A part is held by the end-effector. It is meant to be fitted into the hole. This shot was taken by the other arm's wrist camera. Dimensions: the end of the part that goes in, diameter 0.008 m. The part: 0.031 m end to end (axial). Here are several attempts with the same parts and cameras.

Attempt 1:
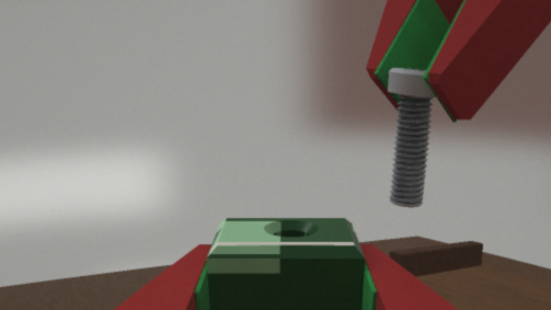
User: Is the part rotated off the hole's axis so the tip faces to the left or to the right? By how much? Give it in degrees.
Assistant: 1.7° left
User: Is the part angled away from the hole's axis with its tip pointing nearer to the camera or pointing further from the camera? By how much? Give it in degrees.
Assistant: 1.5° further
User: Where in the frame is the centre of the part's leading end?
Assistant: x=405, y=202
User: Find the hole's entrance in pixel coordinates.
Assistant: x=291, y=228
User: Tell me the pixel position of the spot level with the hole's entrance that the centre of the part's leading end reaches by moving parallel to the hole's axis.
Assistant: x=404, y=219

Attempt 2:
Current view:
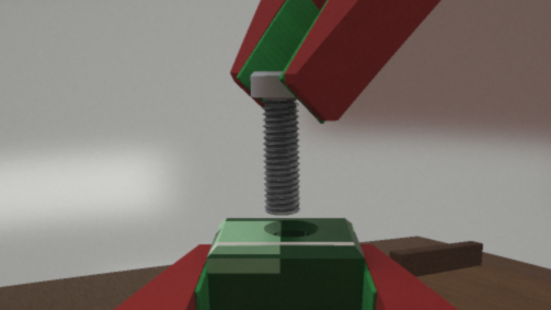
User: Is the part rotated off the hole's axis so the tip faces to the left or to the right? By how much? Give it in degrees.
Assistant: 0.7° right
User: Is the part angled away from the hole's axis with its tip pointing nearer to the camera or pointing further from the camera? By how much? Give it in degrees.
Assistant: 0.9° nearer
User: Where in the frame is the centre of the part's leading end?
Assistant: x=282, y=210
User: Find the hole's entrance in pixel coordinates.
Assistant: x=291, y=228
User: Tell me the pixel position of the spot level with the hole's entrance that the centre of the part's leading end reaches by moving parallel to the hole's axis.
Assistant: x=282, y=223

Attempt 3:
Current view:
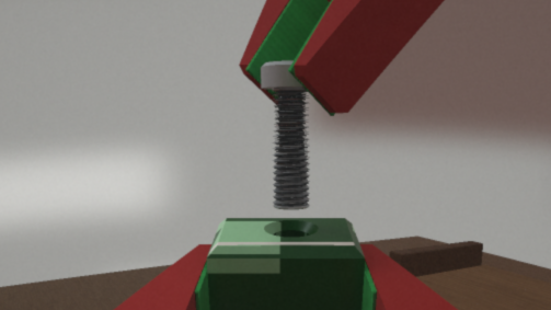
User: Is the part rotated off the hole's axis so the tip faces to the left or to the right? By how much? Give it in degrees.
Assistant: 0.3° right
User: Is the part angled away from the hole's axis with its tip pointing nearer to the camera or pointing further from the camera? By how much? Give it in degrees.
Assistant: 6.3° nearer
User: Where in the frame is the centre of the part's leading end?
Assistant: x=291, y=206
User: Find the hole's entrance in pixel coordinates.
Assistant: x=291, y=228
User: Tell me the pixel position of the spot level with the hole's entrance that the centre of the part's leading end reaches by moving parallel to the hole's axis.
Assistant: x=291, y=228

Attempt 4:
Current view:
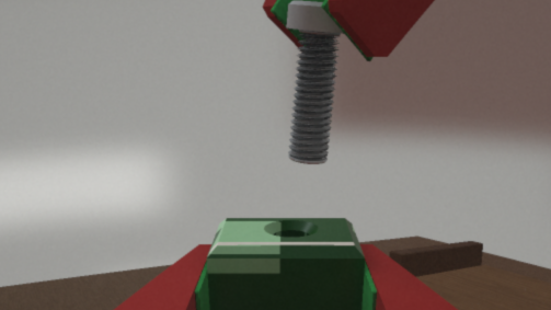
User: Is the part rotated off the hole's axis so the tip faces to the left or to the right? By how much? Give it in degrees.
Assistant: 4.7° left
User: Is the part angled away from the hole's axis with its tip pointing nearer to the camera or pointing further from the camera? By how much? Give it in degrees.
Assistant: 4.6° further
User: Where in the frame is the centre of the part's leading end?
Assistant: x=307, y=159
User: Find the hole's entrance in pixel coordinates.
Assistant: x=291, y=228
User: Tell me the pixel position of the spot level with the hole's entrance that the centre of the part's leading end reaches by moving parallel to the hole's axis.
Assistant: x=306, y=237

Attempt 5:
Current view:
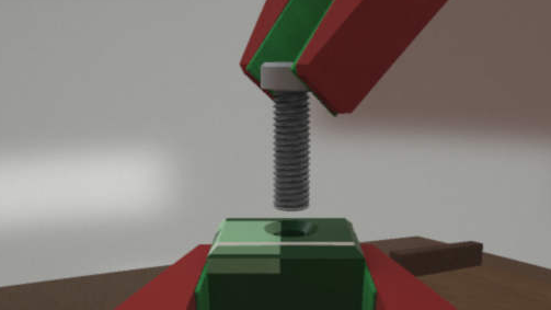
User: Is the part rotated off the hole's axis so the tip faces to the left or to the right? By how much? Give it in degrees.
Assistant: 0.0°
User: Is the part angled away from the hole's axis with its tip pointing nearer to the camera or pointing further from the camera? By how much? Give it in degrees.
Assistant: 0.0°
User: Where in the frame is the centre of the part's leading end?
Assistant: x=291, y=206
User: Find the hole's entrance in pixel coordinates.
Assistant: x=291, y=228
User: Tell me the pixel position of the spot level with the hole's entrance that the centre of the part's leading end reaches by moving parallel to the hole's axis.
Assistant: x=291, y=228

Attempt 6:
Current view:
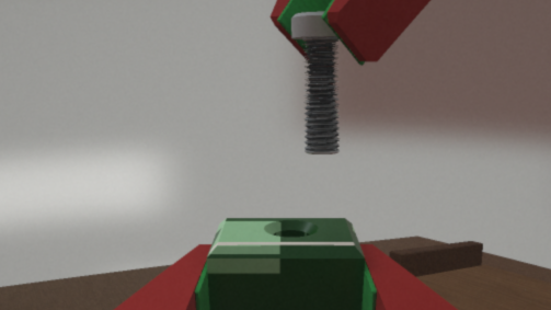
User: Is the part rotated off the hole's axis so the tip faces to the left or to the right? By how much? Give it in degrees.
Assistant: 1.3° right
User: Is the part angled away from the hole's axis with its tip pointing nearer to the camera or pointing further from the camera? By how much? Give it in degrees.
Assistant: 1.5° nearer
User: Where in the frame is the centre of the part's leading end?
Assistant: x=322, y=152
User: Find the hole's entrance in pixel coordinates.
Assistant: x=291, y=228
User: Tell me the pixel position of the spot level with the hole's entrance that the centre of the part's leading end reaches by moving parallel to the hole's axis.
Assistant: x=320, y=218

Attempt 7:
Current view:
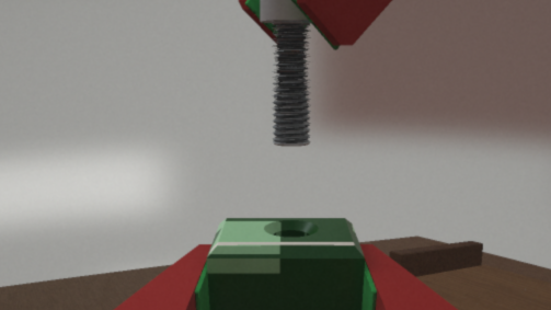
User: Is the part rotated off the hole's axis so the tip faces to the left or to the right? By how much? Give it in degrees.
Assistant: 0.2° right
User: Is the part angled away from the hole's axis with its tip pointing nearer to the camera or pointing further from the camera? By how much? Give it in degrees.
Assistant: 0.1° further
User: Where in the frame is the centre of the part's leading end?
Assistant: x=291, y=143
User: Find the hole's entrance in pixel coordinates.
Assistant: x=291, y=228
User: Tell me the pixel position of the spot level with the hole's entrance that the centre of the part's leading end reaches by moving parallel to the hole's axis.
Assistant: x=291, y=228

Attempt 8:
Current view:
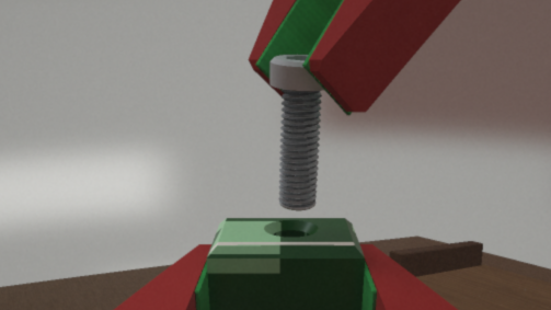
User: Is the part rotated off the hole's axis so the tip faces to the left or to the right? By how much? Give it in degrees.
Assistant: 1.7° left
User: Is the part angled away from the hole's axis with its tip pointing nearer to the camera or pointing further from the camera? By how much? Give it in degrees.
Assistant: 7.9° further
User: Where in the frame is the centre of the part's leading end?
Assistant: x=297, y=203
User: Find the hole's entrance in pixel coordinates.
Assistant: x=291, y=228
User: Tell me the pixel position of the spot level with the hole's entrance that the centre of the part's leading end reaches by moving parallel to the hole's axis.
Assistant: x=297, y=230
